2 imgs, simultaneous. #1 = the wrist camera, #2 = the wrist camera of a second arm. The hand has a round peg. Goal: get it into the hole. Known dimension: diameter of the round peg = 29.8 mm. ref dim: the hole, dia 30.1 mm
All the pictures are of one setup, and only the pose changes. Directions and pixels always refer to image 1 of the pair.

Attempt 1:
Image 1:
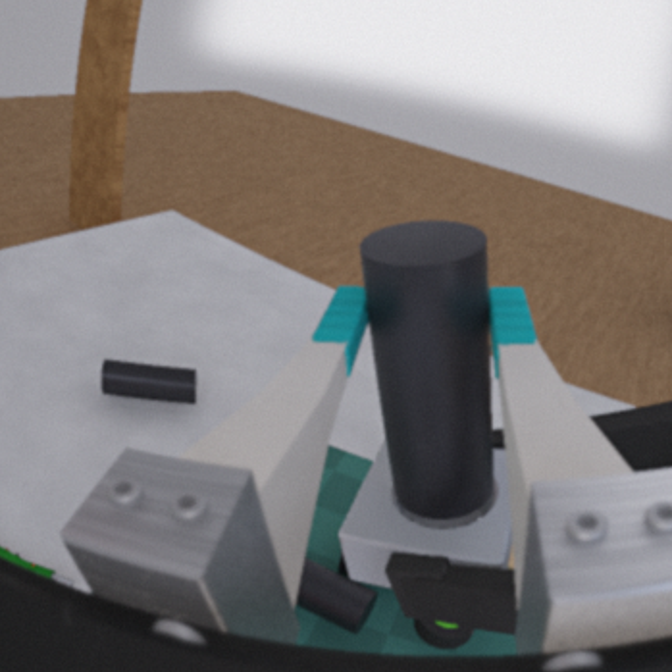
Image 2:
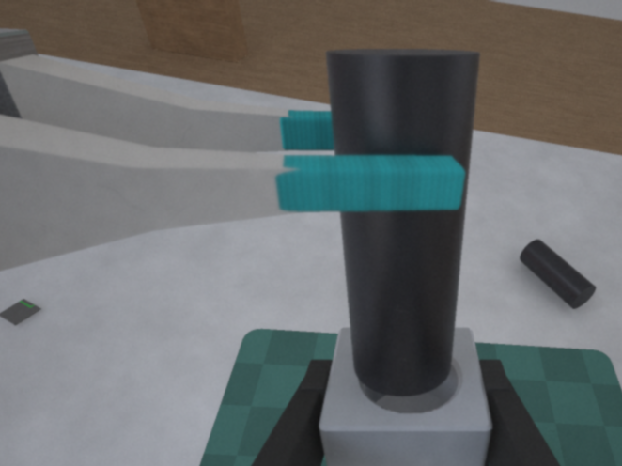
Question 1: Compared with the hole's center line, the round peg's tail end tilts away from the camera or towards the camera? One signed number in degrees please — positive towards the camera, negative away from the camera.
-1
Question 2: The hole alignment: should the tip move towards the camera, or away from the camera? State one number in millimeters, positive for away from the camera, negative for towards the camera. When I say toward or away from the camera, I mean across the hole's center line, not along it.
2.6
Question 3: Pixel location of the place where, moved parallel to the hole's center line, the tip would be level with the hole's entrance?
(444, 495)

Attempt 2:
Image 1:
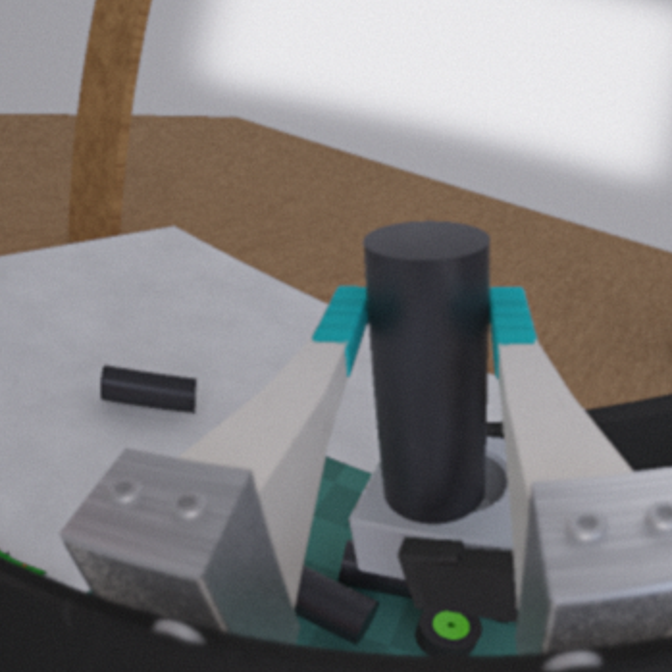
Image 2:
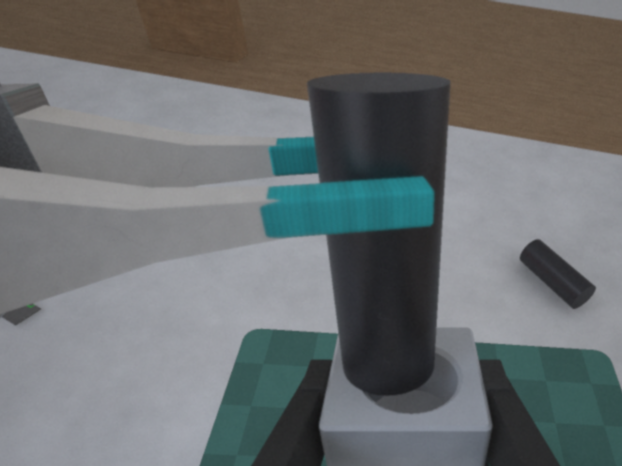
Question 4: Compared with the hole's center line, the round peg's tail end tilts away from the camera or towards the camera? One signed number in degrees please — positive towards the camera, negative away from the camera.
0
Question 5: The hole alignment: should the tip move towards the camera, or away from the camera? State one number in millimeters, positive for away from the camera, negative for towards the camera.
5.6
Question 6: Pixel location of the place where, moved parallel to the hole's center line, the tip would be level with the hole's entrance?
(434, 489)

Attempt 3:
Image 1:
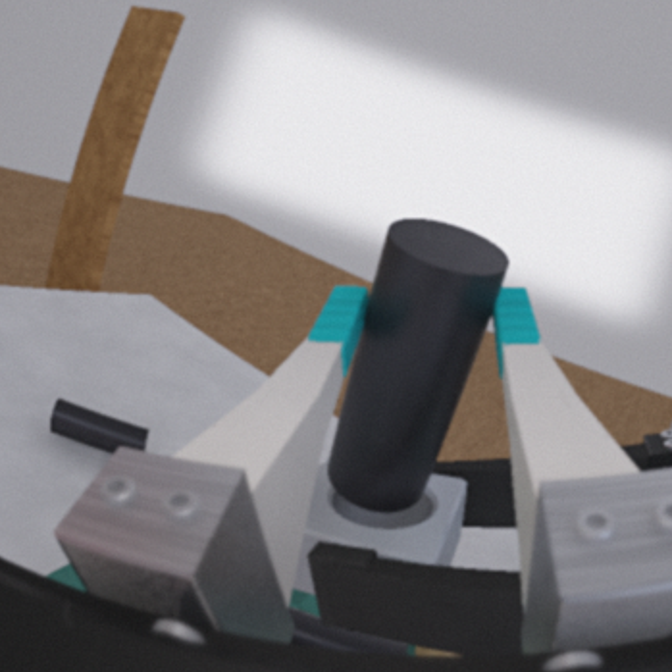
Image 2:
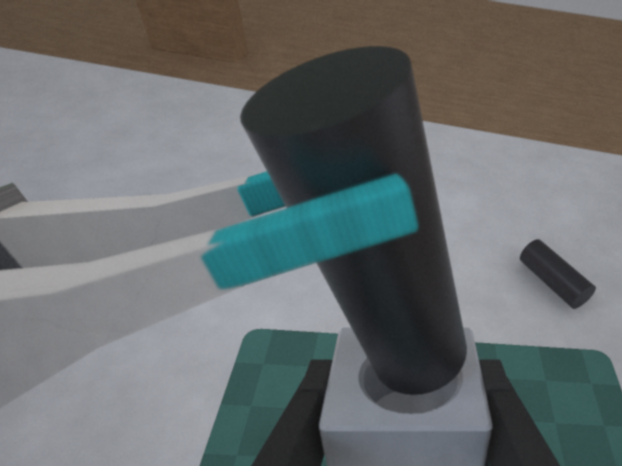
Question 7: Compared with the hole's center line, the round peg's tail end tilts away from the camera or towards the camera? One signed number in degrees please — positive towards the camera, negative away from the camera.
17
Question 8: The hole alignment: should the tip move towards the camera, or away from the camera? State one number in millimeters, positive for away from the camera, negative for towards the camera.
-3.4
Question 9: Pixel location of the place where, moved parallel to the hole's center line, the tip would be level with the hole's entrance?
(375, 492)
